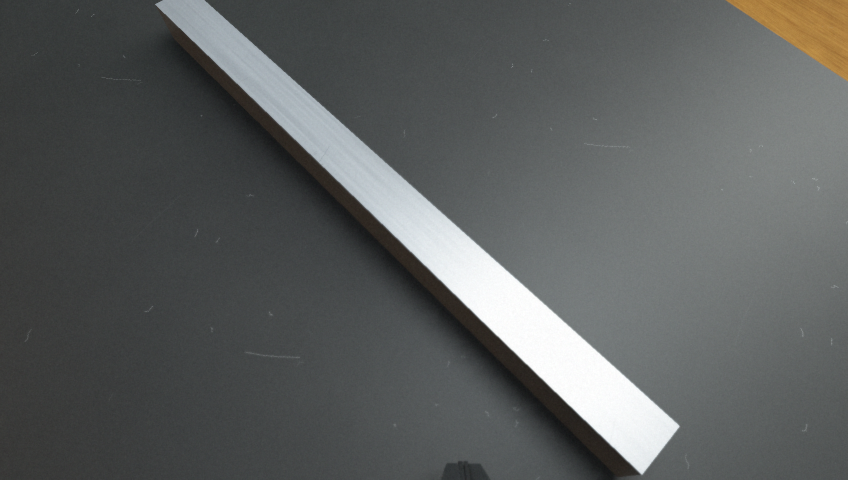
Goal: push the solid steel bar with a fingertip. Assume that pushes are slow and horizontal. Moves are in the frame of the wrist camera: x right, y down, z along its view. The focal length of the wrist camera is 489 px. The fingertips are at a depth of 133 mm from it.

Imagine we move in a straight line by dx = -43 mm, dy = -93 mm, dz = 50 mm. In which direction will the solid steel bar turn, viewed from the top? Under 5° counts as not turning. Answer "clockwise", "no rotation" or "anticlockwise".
no rotation
